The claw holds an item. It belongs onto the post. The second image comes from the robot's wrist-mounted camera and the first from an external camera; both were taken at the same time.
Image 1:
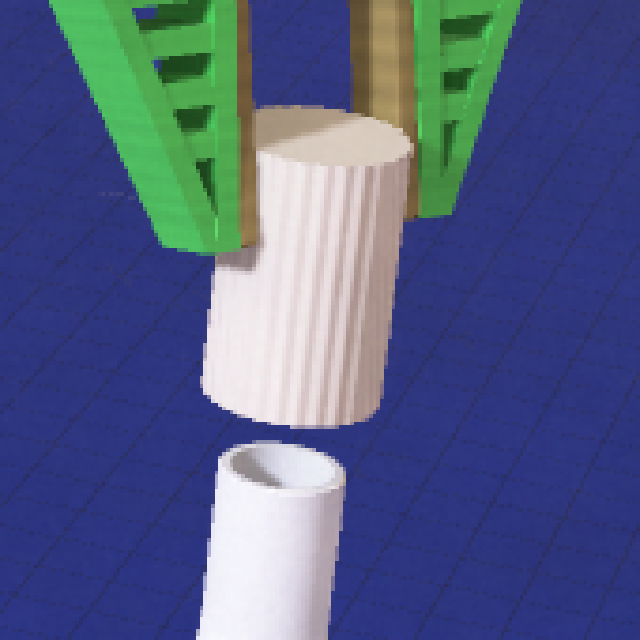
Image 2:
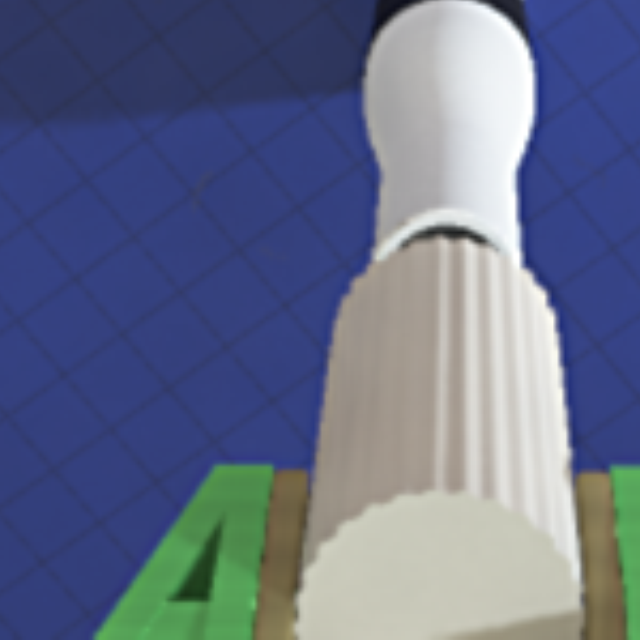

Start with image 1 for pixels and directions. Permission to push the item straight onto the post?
Yes. It's lined up and straight, so slide it straight on.
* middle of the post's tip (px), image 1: [282, 467]
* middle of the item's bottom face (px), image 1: [291, 392]
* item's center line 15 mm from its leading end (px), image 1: [308, 242]
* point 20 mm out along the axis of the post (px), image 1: [305, 268]
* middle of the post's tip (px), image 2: [446, 281]
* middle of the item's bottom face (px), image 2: [445, 341]
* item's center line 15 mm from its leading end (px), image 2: [442, 488]
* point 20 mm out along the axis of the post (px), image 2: [443, 460]
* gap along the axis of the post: 8 mm
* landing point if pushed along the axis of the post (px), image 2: [446, 282]
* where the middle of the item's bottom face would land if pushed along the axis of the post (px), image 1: [282, 466]
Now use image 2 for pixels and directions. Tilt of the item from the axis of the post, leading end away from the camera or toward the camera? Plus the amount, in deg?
0°
